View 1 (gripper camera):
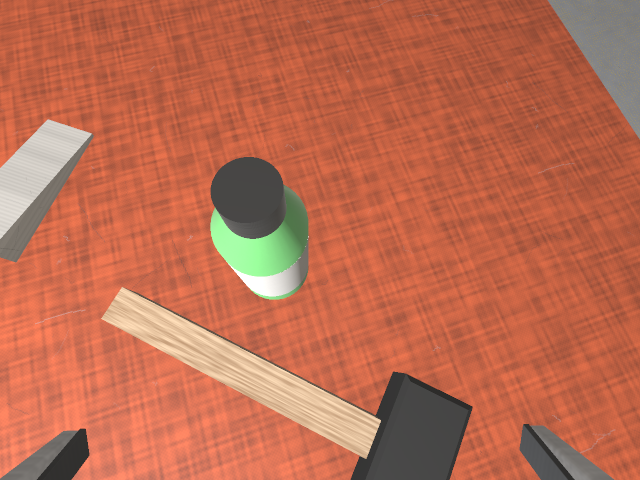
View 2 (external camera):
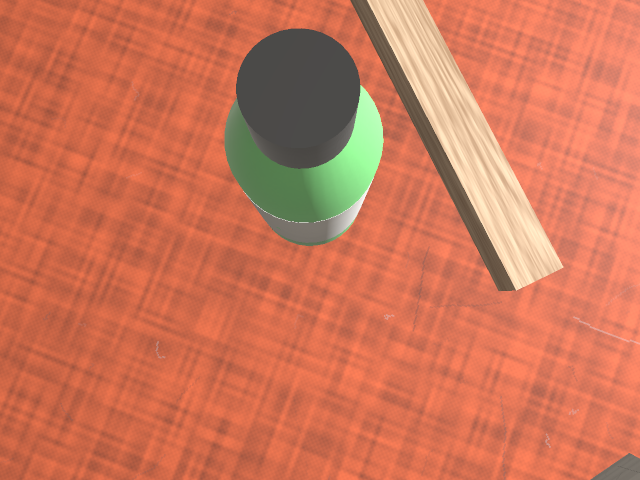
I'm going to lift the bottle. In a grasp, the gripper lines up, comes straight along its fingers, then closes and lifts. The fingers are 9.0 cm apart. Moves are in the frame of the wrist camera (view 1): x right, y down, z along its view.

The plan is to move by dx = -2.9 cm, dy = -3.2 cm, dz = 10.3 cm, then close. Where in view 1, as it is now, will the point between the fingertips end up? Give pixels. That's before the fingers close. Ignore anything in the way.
(255, 260)

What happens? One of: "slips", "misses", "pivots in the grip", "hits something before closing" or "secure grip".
slips
